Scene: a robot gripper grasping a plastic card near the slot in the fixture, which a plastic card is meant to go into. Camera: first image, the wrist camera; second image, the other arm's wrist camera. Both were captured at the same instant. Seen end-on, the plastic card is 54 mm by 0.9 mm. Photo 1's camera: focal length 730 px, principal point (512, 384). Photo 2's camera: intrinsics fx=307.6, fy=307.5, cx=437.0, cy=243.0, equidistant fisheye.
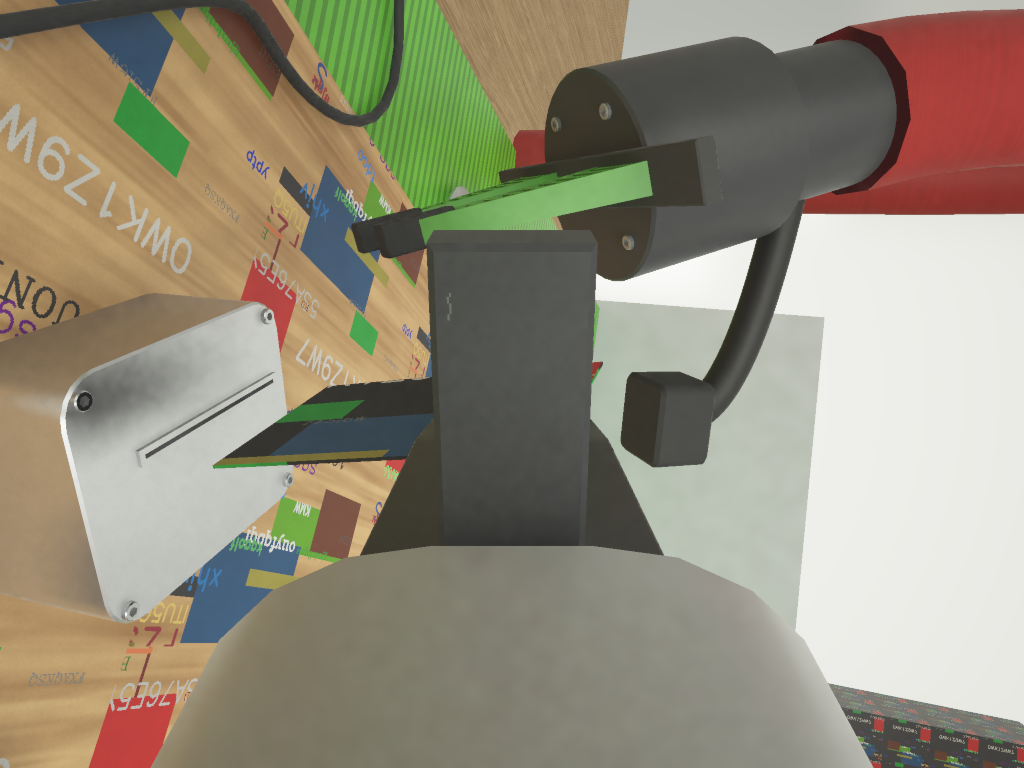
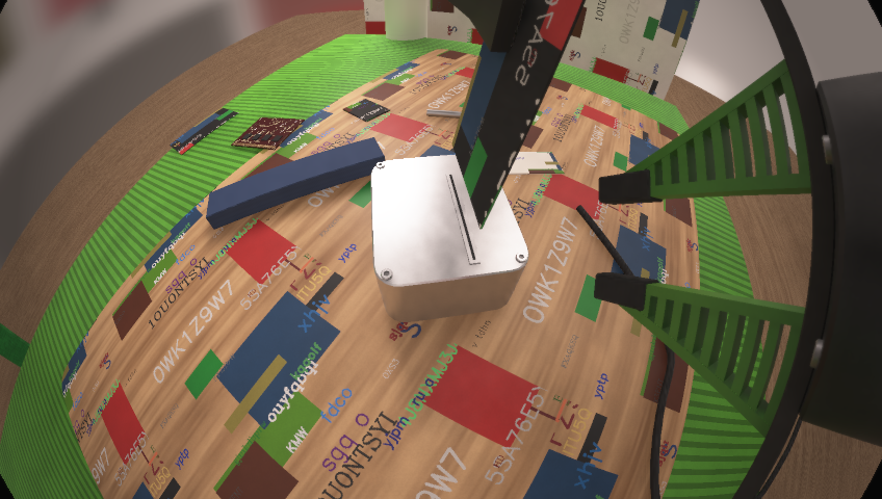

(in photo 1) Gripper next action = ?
Swing the plastic card's rear end 9.9° down in the image and 5.3° away from the camera, pivoting on its leading end. Then push it straight in.
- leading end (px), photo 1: (276, 422)
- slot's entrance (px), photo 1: (216, 414)
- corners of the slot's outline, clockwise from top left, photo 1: (148, 452), (270, 379), (271, 383), (149, 457)
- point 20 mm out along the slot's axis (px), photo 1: (279, 422)
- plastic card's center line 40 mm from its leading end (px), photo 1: (407, 413)
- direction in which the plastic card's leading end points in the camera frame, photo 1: [-0.94, 0.08, 0.34]
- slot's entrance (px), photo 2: (461, 211)
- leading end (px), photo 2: (464, 180)
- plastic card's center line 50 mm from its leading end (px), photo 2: (504, 70)
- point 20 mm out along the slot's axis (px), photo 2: (464, 179)
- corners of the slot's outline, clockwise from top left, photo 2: (449, 175), (451, 175), (475, 257), (472, 257)
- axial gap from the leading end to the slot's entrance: 19.3 mm
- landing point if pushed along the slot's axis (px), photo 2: (461, 211)
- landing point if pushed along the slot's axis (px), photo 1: (216, 414)
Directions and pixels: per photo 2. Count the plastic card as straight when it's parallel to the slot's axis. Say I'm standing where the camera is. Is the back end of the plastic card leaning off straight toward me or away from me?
Away
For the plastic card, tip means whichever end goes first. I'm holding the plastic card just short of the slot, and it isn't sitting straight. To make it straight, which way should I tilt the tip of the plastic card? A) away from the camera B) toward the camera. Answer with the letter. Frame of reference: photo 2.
A
